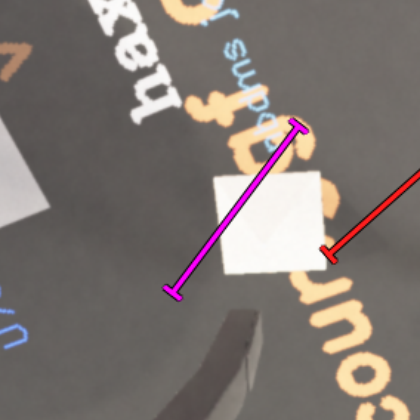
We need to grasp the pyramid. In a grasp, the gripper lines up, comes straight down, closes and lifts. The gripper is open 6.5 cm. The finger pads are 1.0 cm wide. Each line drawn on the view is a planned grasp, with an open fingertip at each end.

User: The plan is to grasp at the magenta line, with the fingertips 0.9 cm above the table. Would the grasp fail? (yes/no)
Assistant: yes
